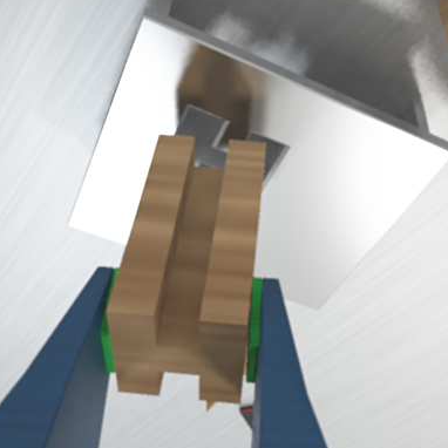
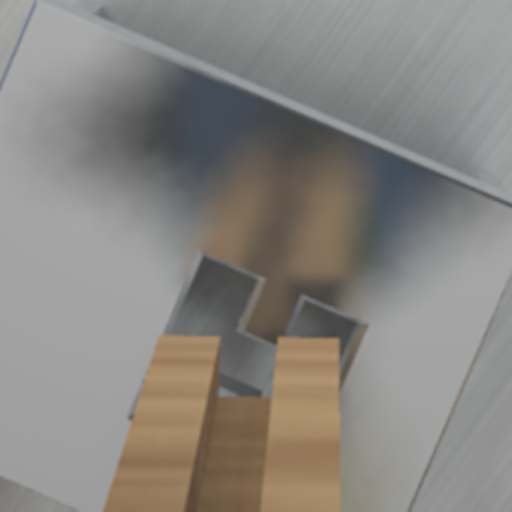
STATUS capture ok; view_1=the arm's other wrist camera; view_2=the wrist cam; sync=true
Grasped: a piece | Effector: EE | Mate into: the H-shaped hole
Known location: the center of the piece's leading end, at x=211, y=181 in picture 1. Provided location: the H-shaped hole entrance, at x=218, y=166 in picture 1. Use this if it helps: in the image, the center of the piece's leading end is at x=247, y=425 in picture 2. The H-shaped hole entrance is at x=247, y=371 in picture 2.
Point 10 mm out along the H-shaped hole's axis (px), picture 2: x=237, y=416
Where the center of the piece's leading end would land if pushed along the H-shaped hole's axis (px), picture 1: x=214, y=158
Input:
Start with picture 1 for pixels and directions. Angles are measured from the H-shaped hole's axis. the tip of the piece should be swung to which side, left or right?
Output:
left
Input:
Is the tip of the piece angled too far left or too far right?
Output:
Too far right
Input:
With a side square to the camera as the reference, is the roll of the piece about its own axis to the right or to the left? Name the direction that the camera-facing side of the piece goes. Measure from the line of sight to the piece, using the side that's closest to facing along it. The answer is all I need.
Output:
Left
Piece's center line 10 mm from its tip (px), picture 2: x=239, y=479
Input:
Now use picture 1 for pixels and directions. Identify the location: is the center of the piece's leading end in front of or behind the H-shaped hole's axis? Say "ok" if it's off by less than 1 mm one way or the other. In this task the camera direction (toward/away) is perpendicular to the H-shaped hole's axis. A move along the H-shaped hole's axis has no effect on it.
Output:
In front
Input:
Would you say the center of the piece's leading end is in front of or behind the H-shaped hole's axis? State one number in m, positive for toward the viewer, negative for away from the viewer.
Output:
0.002
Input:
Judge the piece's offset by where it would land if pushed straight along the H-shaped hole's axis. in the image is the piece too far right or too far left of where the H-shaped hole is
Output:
too far left
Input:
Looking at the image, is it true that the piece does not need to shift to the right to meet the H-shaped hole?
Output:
No
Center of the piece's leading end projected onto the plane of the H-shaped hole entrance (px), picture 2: x=254, y=388
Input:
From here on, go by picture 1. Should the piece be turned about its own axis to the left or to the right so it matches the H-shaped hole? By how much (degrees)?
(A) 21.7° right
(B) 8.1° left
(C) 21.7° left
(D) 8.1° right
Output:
A
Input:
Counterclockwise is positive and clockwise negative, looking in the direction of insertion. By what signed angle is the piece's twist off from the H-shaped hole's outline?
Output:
+21.7°
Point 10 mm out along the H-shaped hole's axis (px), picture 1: x=214, y=195
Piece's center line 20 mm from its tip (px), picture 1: x=199, y=245
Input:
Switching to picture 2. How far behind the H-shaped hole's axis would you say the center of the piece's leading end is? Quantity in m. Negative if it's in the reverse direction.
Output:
0.002
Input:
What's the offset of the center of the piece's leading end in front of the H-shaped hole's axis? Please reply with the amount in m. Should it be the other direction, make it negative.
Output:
-0.002
